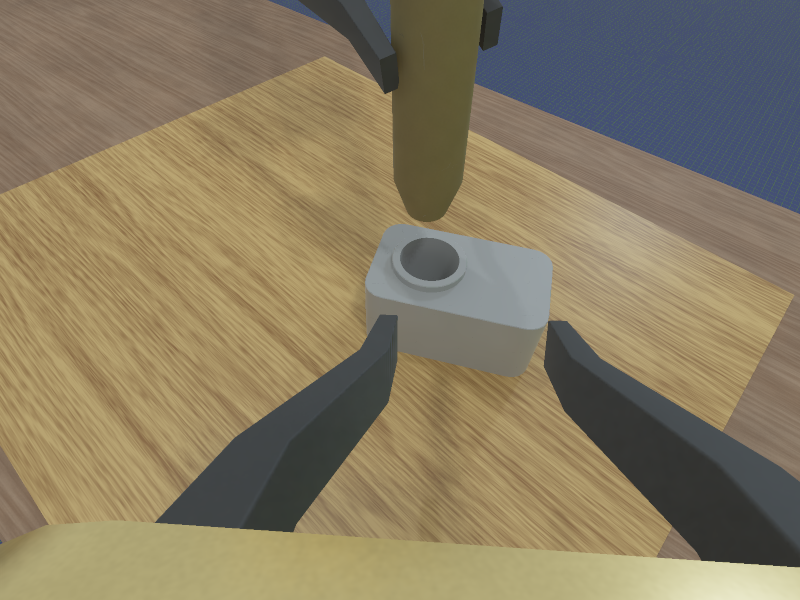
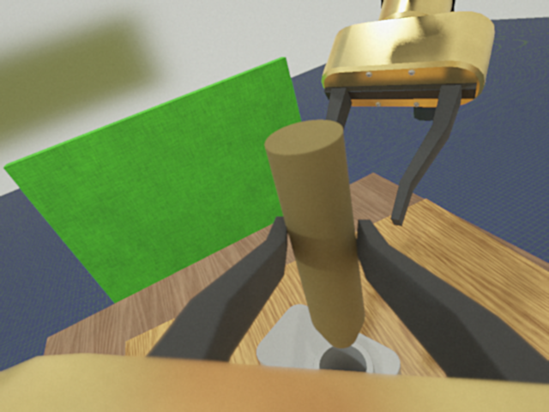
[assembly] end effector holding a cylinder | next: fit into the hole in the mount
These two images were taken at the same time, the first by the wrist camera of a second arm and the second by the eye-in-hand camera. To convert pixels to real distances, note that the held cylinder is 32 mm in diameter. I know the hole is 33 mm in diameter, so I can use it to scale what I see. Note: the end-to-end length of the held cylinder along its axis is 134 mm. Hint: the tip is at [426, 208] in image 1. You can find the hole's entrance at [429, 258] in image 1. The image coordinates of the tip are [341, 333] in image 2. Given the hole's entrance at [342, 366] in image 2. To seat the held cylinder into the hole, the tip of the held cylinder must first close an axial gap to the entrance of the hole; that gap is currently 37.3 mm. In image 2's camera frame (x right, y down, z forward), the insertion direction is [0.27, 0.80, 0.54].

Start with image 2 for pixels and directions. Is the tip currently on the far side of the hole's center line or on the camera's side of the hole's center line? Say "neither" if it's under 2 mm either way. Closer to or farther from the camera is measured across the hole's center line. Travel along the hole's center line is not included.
neither

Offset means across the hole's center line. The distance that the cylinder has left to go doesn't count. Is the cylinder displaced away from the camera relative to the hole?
No

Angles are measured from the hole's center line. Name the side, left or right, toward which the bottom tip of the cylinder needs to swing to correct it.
right

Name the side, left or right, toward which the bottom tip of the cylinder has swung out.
left

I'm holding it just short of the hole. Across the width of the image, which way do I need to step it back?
To the left.
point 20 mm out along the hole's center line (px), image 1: [432, 231]
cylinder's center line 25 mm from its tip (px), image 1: [428, 165]
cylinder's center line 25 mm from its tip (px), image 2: [336, 308]
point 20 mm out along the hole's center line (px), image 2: [337, 349]
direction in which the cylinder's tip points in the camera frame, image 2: [0.23, 0.81, 0.54]
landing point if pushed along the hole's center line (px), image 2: [349, 365]
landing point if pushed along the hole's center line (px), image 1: [421, 260]
